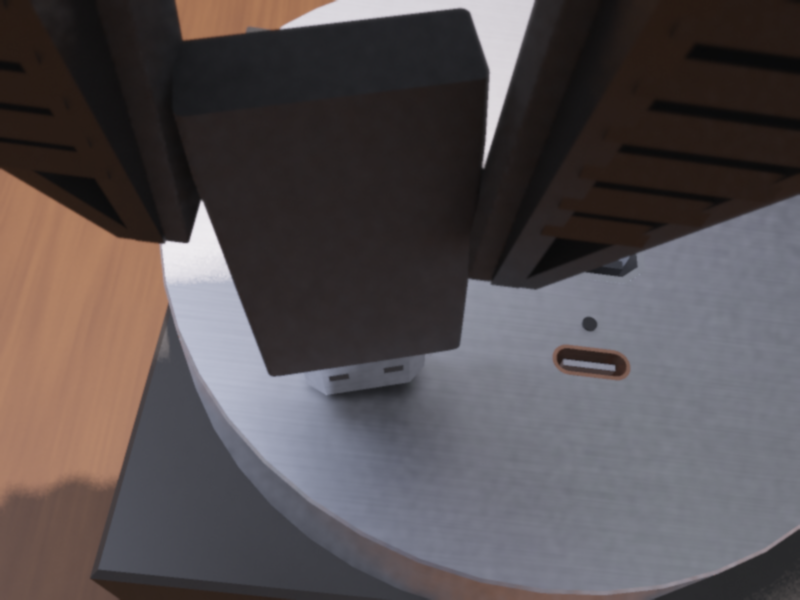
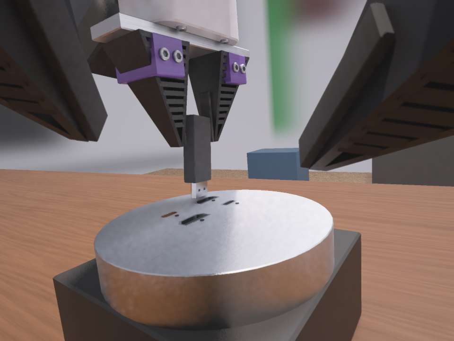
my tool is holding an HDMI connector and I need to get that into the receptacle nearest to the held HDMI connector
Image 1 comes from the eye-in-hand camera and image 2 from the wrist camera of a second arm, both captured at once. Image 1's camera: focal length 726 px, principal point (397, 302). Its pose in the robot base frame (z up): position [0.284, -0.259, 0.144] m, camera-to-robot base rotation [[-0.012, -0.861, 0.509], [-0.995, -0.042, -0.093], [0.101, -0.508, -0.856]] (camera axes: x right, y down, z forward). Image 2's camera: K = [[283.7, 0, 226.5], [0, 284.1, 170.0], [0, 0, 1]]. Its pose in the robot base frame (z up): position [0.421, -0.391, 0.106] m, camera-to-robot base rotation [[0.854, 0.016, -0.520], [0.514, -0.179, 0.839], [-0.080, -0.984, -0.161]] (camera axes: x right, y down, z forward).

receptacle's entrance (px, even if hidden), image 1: (369, 335)
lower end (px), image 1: (365, 372)
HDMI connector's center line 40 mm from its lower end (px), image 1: (336, 126)
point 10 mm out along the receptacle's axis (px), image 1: (376, 293)
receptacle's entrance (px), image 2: (206, 199)
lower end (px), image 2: (198, 196)
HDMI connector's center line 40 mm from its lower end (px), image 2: (197, 127)
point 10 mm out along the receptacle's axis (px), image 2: (204, 182)
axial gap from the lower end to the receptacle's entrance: 1.4 mm
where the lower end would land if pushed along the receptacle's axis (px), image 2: (198, 198)
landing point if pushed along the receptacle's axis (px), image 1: (364, 376)

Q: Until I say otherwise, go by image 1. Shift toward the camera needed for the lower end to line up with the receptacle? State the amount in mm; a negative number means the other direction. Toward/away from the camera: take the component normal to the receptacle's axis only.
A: -5.6

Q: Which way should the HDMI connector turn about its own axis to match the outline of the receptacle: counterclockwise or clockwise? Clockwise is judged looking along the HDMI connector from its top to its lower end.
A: clockwise

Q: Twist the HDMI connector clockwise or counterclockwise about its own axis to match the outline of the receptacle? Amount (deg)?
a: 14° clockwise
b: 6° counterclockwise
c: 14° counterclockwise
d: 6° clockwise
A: a

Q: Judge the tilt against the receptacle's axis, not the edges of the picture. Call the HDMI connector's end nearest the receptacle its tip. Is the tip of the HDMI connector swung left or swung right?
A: It's swung right.

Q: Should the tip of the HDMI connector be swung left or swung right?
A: It should be swung left.
